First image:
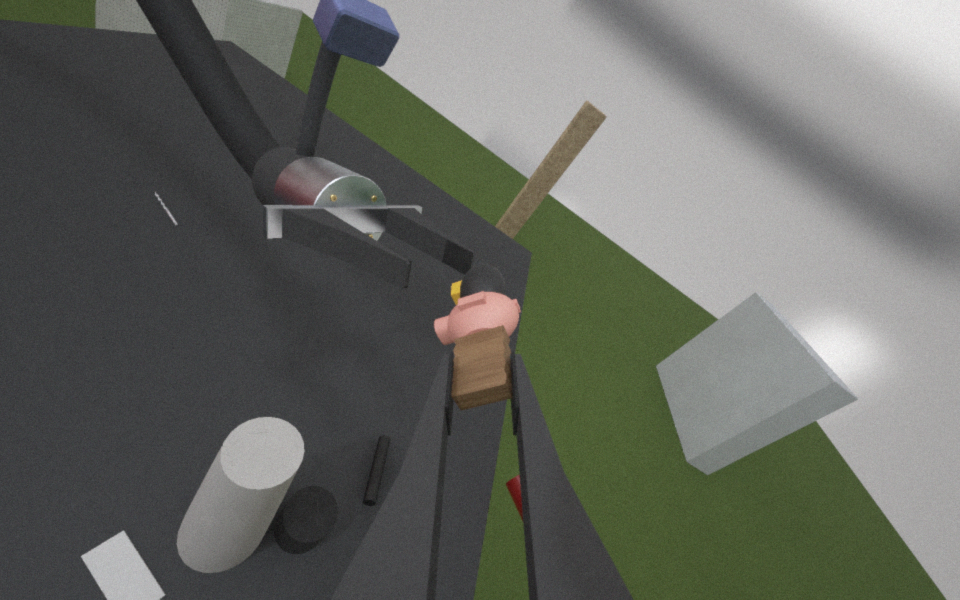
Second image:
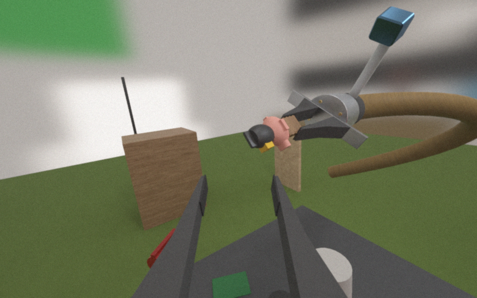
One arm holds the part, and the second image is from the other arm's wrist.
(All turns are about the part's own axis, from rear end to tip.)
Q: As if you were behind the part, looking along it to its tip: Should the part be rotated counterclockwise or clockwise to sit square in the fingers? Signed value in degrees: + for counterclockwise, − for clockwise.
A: -21
